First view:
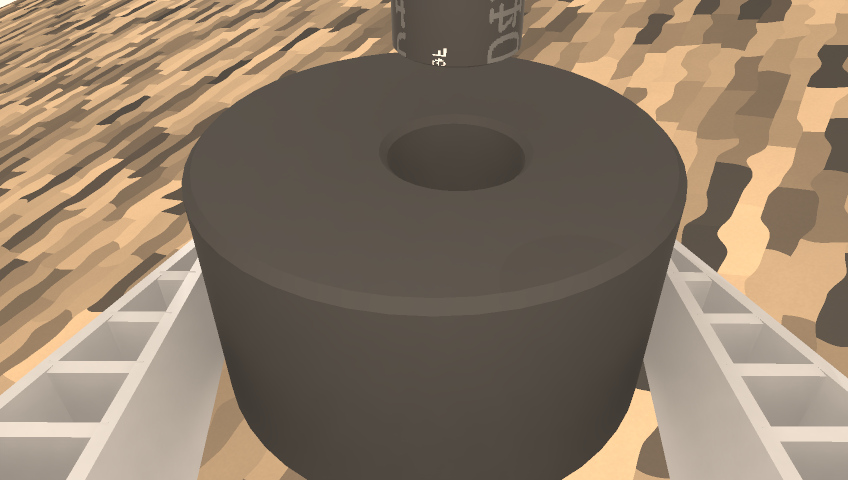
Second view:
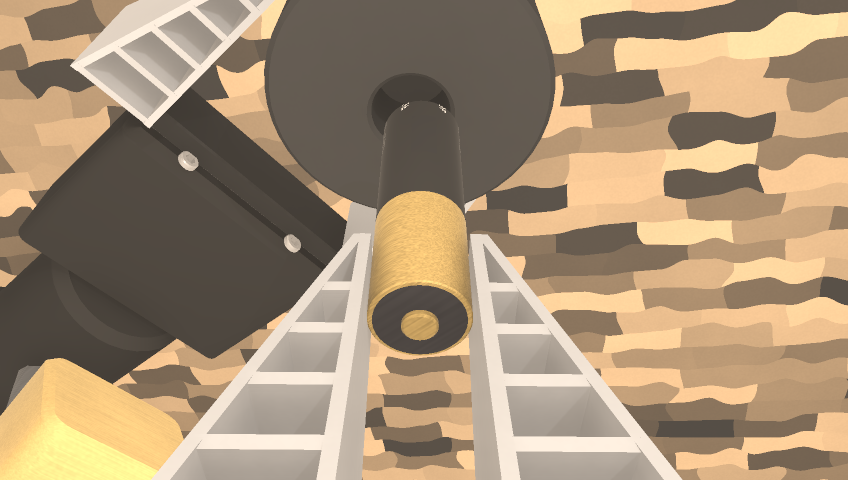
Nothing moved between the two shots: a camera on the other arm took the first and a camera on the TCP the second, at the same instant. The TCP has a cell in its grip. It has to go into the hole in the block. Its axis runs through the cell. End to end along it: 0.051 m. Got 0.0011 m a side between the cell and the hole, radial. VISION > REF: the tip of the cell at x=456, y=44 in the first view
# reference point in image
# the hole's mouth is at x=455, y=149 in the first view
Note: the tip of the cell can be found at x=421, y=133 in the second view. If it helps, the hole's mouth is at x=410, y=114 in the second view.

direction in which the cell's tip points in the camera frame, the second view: [0.00, -0.63, 0.78]
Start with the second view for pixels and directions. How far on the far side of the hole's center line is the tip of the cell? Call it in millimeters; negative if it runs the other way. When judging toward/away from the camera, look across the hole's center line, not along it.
-2.1
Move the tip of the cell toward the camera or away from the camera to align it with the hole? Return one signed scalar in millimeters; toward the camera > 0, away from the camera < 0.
-2.1
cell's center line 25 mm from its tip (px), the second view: x=420, y=211
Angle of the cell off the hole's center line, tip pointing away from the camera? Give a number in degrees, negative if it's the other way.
0
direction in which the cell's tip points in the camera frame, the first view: [0.01, 0.80, 0.60]
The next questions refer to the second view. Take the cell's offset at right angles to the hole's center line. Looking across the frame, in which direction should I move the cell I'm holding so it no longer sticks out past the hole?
To the left.
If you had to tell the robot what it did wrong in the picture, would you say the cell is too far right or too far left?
I'd say it's too far right.
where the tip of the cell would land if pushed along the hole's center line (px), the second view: x=421, y=105
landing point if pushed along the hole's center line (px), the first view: x=454, y=136
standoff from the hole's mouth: 11.6 mm
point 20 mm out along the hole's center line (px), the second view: x=409, y=166
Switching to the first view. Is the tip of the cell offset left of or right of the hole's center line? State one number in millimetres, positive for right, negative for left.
-0.2
